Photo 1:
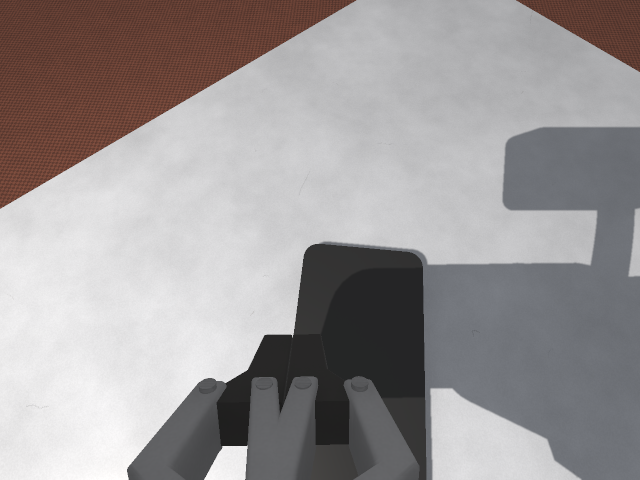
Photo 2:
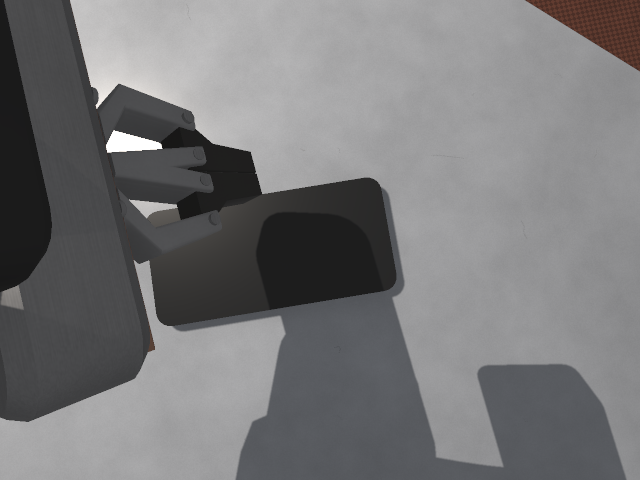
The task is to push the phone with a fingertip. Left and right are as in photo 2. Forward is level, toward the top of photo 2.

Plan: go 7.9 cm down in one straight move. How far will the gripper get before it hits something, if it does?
About 6.9 cm
